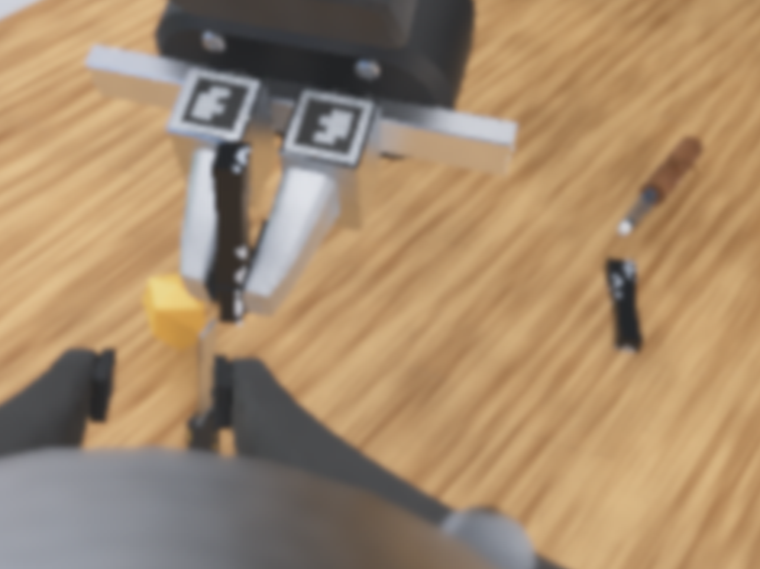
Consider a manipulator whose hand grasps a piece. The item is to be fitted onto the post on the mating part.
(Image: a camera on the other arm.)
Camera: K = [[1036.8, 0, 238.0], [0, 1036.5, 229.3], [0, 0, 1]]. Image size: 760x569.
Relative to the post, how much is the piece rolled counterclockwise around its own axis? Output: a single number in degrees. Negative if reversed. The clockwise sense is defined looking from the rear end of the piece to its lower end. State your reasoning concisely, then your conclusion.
Across its lower end, its midline runs from [222, 305] to [246, 308]
Matched to the post, that would run from [224, 302] to [245, 311]
So it's rolled about 21° counterclockwise
=> 21
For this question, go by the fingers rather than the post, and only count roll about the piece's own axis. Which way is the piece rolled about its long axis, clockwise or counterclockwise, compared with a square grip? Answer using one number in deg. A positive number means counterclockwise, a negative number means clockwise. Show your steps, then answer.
Across its lower end, its midline runs from [222, 305] to [246, 308]
Square in the fingers, that would run from [223, 303] to [246, 309]
So it's rolled about 9° counterclockwise
=> 9
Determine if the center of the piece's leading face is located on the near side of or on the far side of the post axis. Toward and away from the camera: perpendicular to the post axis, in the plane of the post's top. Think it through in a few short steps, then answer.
Lower end at [234, 306], post at [207, 328]
Gap along the axis ≈ 11.1 mm
Pushed straight on, it lands at [232, 340]
Its miss has a component of 11.2 px to the near side
Scale that way ≈ 3.42 px/mm
Offset = 11.2 / 3.42 = 3.3 mm
=> Near side
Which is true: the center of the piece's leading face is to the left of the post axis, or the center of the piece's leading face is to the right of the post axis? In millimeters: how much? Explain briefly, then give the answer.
Lower end at [234, 306], post at [207, 328]
Gap along the axis ≈ 11.1 mm
Pushed straight on, it lands at [232, 340]
Its miss has a component of 25.4 px right
Scale that way ≈ 4.5 px/mm
Offset = 25.4 / 4.5 = 5.6 mm
=> 5.6 mm right
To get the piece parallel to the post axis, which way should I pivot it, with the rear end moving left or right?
Right
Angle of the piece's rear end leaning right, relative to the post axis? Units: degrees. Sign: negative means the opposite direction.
-3
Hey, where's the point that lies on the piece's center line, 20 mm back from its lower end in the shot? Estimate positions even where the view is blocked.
[233, 237]
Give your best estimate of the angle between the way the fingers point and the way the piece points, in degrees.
69
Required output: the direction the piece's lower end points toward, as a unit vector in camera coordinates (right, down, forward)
[0.01, 0.74, 0.67]
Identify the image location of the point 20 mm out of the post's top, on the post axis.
[210, 265]
